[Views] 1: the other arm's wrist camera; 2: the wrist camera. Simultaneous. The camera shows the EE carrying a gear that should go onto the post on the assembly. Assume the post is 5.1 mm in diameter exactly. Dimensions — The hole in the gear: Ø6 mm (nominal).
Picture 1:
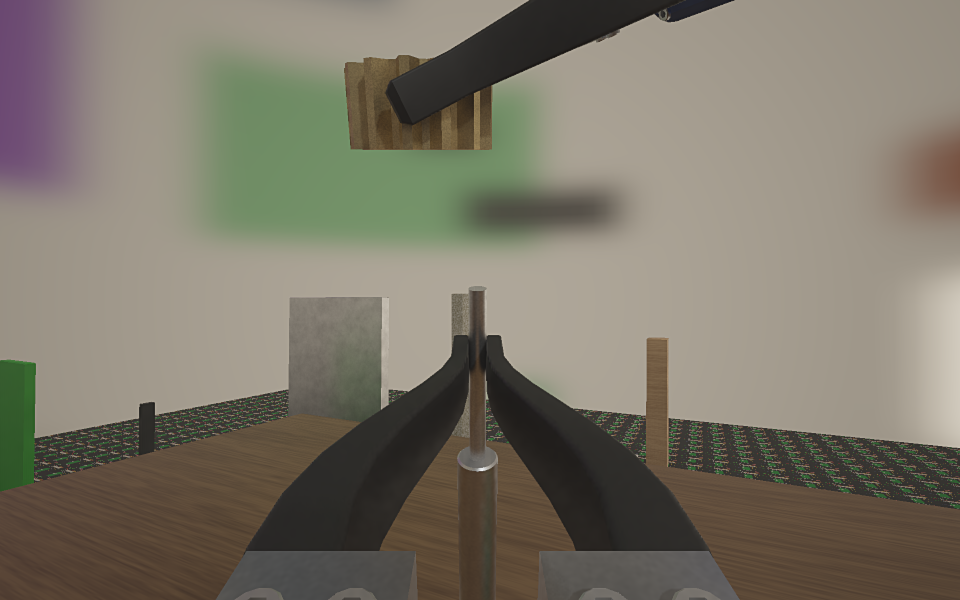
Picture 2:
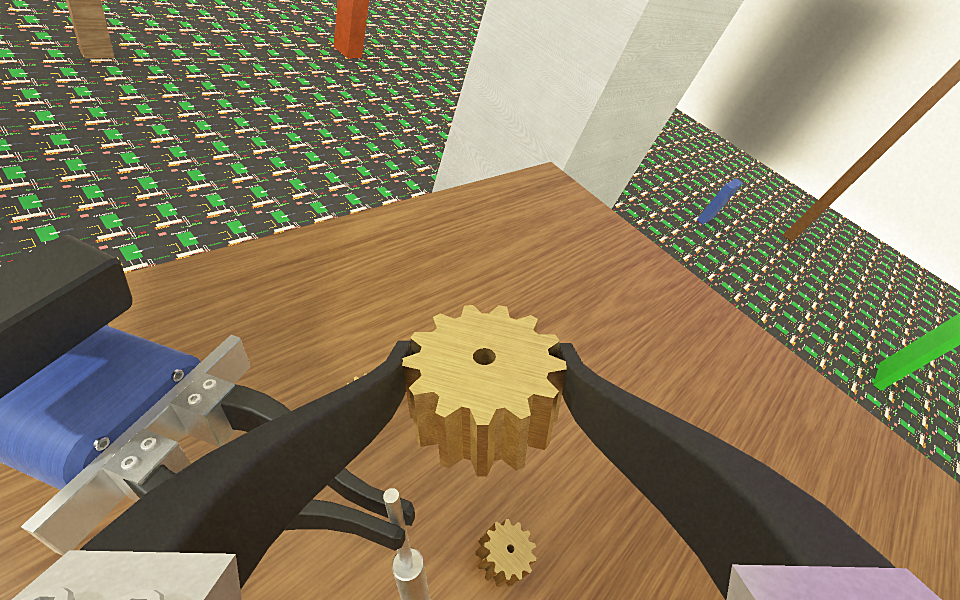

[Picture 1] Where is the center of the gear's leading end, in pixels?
(422, 149)
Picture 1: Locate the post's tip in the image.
(477, 288)
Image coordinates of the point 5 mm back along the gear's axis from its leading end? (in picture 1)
(421, 132)
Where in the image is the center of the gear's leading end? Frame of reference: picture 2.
(483, 408)
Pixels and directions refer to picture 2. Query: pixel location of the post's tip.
(391, 495)
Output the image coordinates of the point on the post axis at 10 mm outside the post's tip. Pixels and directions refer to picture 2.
(387, 479)
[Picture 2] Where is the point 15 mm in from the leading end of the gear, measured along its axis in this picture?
(484, 374)
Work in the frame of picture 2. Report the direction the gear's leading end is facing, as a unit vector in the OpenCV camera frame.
[0.00, 0.77, 0.64]
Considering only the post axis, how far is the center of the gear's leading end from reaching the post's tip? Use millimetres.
36 mm
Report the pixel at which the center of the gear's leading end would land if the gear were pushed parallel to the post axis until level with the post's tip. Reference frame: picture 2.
(482, 474)
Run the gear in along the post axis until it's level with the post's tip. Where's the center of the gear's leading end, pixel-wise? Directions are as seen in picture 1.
(426, 265)
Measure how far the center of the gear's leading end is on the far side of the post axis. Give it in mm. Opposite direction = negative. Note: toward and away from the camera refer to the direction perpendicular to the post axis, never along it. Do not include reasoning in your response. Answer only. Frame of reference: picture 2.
+2
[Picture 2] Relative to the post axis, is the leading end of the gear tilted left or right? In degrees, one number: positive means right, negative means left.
0.0
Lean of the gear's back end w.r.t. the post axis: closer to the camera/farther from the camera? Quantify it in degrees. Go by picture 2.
0.0 degrees
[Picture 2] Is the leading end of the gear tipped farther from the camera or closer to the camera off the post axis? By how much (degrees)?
0.0 degrees
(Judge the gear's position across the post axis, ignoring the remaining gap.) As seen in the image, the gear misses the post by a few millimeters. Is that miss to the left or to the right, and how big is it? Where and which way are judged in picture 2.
To the right, 31 mm
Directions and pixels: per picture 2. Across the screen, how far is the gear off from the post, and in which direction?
31 mm to the right
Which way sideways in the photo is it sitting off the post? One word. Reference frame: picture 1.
left
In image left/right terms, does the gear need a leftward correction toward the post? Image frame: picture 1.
No
